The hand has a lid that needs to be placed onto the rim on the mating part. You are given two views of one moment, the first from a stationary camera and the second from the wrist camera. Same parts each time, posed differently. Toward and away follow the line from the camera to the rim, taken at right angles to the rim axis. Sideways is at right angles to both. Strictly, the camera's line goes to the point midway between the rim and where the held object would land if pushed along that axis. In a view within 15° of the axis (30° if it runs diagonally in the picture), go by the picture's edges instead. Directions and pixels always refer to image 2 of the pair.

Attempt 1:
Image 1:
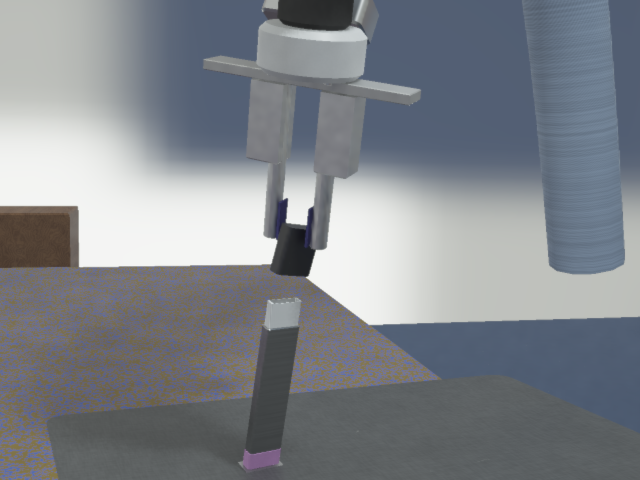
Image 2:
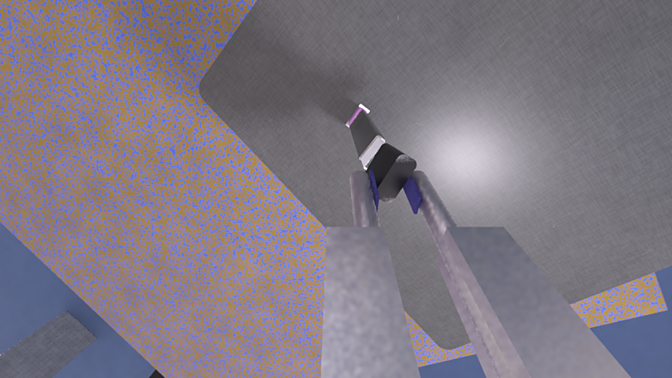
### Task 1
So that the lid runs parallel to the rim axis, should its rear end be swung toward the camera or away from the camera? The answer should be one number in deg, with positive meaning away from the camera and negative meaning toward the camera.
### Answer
6
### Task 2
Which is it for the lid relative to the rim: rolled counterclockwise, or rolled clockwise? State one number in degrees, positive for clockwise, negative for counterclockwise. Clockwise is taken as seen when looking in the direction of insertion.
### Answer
-6
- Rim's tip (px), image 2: (376, 158)

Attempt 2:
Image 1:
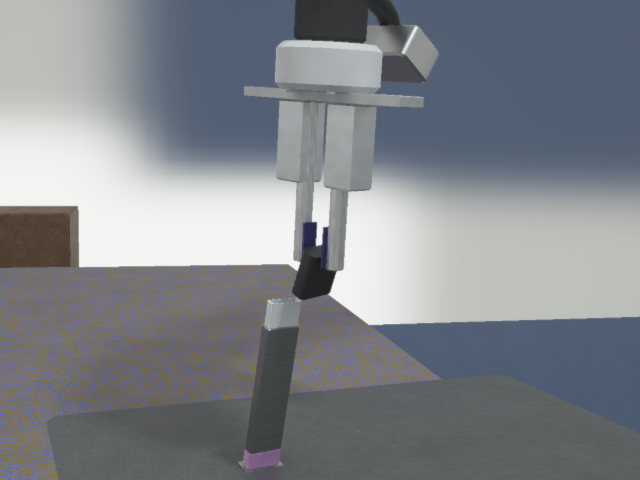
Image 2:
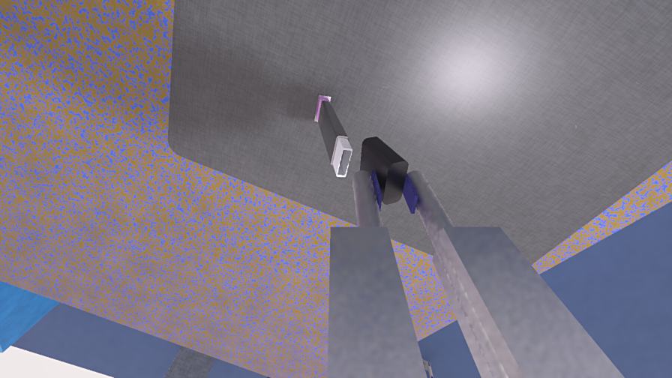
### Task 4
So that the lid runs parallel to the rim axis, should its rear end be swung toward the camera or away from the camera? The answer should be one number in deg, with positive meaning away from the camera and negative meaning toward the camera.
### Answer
-6
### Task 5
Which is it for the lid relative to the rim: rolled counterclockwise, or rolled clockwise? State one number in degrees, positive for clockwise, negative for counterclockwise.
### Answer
-12
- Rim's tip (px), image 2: (344, 163)

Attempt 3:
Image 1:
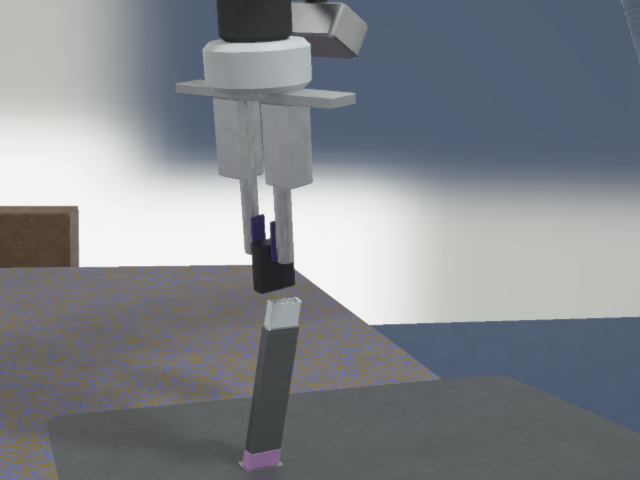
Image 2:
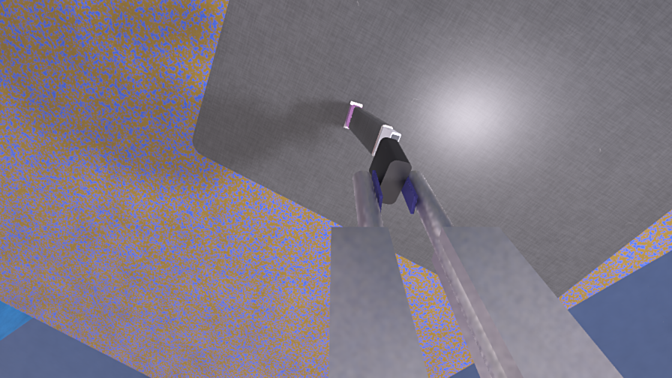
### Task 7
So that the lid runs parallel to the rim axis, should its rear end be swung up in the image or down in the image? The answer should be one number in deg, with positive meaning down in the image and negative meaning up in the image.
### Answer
-7
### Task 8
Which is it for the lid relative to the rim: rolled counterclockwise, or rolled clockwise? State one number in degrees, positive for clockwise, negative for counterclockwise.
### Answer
-2
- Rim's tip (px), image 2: (390, 148)

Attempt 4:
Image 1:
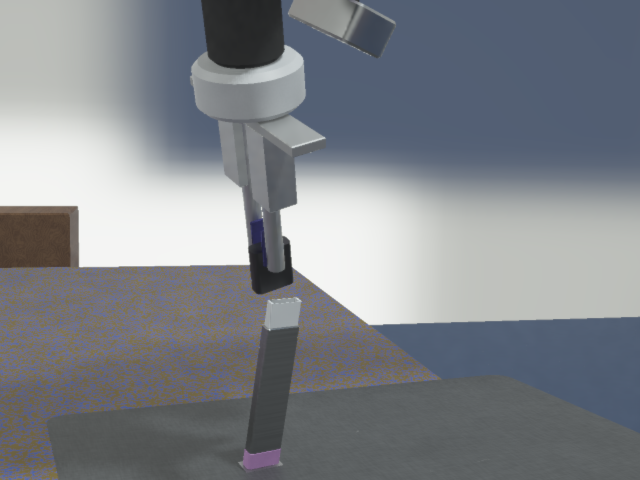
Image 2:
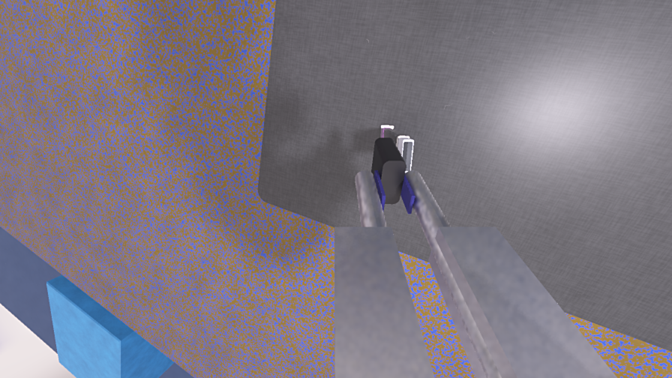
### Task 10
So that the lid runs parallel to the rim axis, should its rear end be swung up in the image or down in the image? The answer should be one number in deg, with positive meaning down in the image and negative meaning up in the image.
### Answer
-17
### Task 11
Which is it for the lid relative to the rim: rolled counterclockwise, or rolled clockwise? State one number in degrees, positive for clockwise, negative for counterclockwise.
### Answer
1
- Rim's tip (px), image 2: (406, 156)

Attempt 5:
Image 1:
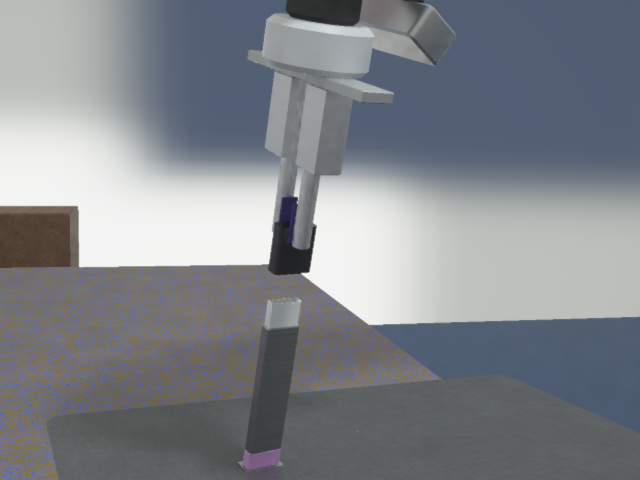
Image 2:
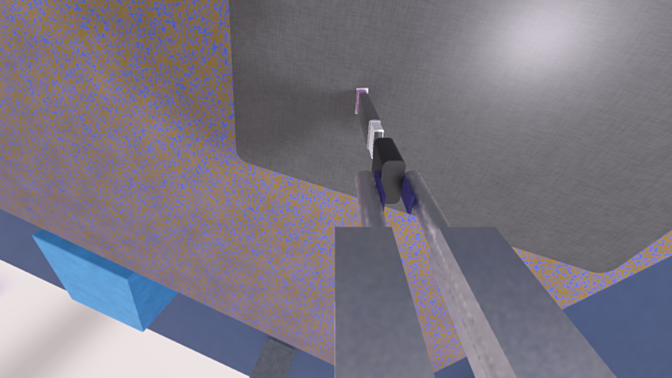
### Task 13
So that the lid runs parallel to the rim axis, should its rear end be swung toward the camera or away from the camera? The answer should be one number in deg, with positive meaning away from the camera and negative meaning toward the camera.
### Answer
0
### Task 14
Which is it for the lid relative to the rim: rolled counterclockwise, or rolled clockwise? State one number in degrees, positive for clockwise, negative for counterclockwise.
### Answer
0
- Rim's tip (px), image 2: (377, 144)
